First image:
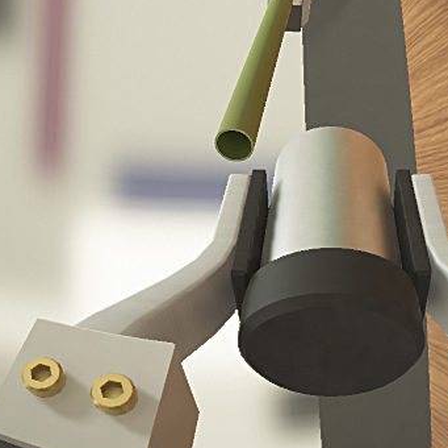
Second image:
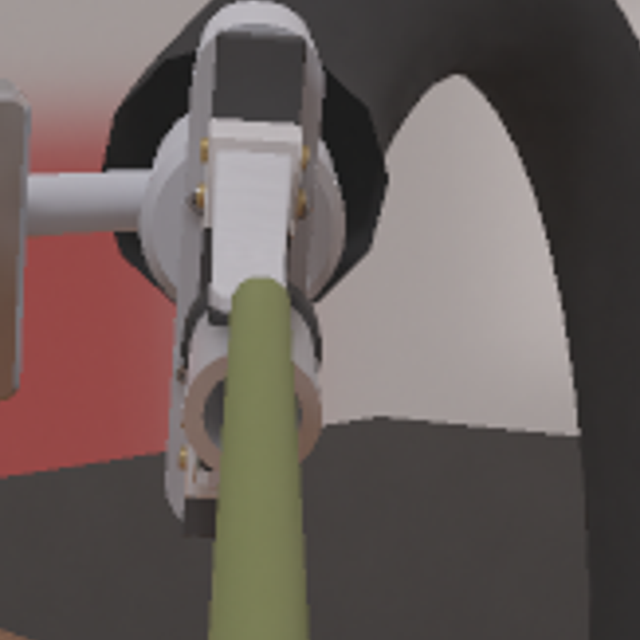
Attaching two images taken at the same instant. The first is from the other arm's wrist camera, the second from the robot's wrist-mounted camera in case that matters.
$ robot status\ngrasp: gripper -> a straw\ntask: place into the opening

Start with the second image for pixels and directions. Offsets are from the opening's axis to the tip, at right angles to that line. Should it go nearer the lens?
No

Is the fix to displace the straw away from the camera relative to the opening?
Yes

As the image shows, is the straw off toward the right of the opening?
Yes

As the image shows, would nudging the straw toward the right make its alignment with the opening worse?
Yes
